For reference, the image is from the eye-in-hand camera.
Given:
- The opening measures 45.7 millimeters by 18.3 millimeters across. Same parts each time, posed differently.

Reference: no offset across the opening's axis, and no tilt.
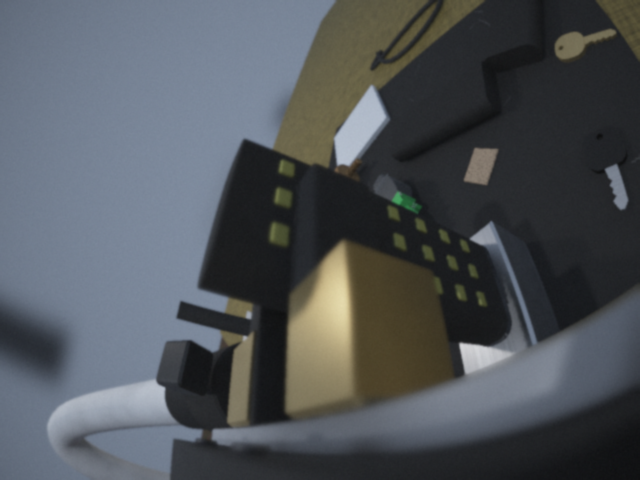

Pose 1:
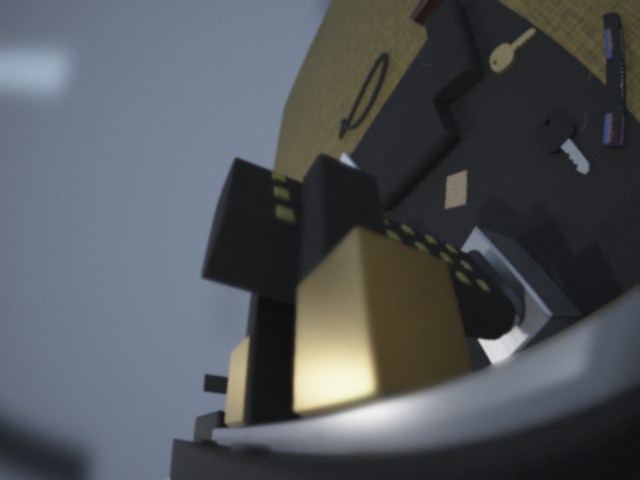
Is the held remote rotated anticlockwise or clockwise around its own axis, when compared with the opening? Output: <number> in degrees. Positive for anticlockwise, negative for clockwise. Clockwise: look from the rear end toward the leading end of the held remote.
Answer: +3
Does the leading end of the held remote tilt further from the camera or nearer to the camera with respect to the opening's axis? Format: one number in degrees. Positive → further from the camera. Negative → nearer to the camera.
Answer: +5
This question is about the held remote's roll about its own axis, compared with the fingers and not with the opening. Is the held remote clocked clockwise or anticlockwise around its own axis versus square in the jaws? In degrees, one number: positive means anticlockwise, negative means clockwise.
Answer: +21
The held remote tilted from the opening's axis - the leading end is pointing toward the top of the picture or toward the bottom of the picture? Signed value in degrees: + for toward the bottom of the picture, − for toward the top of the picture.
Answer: +6
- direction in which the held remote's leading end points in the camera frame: [0.87, 0.31, 0.38]

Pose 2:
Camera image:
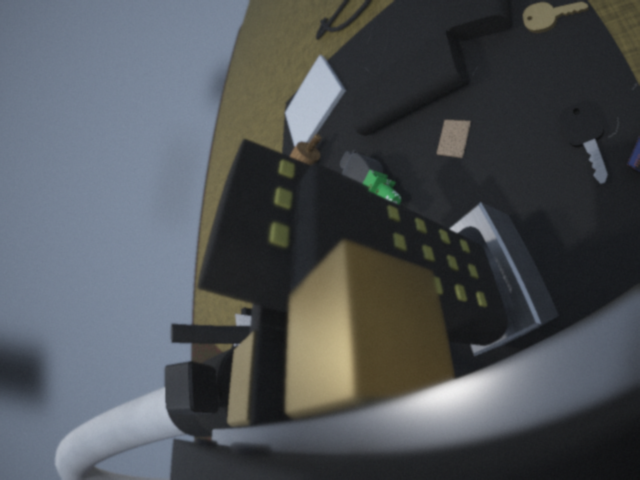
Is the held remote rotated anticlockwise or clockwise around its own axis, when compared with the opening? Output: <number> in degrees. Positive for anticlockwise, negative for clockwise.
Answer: 0
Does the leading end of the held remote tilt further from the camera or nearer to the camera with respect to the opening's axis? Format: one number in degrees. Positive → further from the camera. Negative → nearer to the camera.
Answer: -8
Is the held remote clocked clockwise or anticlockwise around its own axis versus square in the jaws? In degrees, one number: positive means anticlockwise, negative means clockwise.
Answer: 0
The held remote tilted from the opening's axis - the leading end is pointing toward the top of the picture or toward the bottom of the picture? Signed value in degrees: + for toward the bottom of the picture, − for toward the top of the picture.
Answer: +11
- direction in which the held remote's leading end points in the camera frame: [0.87, 0.31, 0.38]

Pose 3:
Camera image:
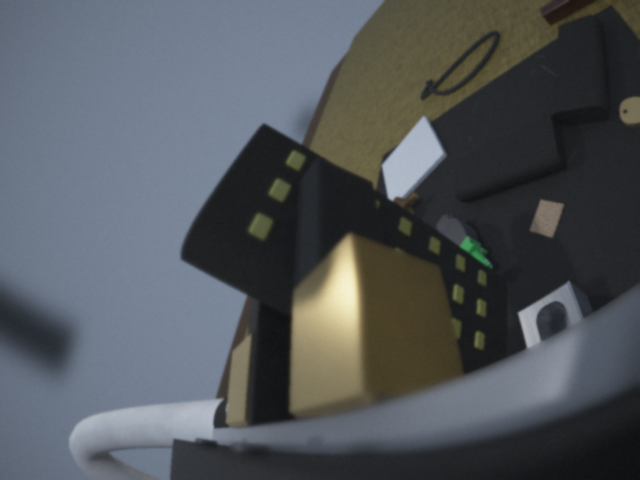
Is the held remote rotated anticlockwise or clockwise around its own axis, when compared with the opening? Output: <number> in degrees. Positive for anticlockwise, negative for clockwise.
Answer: -11
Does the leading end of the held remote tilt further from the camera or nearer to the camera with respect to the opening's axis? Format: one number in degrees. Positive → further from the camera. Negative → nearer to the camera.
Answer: -6
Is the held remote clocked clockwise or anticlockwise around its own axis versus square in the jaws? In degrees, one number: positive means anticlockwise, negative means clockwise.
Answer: -11
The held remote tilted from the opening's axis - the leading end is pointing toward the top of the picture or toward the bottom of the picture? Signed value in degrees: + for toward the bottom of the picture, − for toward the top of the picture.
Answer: +7
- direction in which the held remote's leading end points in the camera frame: [0.85, 0.48, 0.22]

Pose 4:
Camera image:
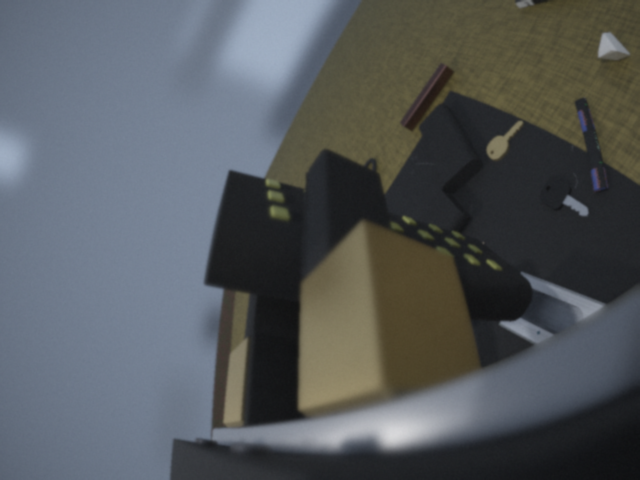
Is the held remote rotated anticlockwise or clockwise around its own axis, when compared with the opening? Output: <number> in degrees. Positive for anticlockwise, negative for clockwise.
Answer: -15
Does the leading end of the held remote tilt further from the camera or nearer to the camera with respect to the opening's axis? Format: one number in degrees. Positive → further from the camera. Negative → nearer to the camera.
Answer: -3
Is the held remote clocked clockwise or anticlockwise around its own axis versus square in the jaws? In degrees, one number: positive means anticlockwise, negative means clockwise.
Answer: +27
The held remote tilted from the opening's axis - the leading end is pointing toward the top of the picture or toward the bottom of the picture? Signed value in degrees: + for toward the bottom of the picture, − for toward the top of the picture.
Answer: -6
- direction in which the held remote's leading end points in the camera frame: [0.92, 0.21, 0.33]

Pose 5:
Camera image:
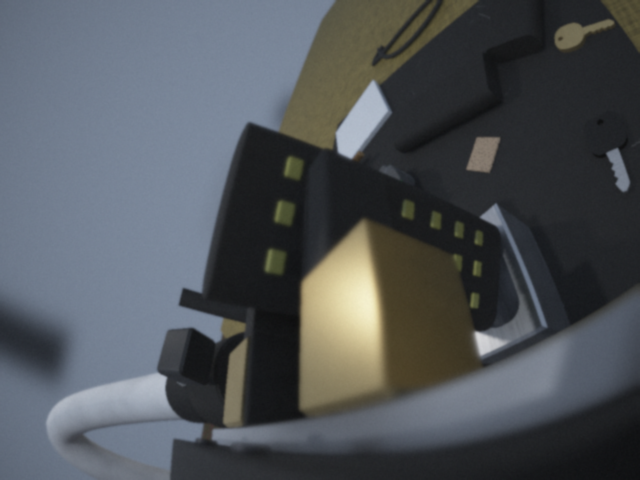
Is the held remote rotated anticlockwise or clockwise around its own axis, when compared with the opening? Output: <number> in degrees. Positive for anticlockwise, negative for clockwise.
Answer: -28
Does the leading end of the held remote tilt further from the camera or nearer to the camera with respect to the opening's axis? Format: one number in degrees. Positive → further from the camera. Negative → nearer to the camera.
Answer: +2
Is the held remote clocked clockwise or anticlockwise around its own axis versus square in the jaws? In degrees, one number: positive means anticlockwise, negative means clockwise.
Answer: -28
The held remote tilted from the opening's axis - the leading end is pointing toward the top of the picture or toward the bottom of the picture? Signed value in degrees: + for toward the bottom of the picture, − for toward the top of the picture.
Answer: -4
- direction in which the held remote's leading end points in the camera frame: [0.88, 0.24, 0.42]

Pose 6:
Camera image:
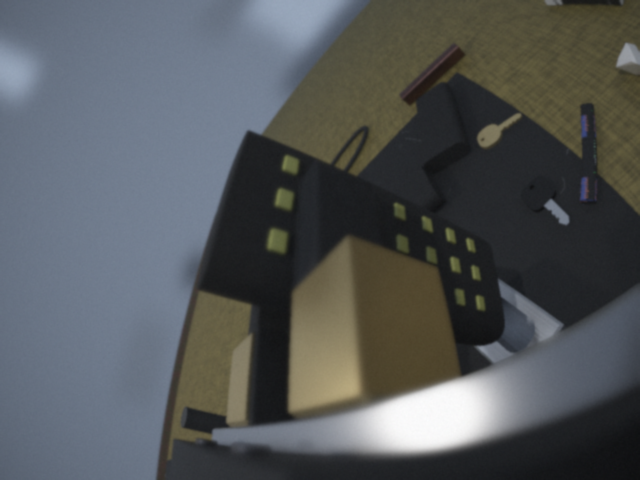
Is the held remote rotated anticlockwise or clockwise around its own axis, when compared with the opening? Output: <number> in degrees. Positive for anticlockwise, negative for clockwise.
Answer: -41
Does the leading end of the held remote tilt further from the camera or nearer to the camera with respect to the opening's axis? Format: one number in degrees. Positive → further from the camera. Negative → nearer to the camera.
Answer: -3
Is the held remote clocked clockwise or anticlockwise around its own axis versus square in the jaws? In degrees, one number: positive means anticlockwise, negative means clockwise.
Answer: -9
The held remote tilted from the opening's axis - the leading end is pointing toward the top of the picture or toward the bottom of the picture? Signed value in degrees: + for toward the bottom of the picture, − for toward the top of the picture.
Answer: -8
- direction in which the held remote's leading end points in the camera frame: [0.87, 0.31, 0.38]
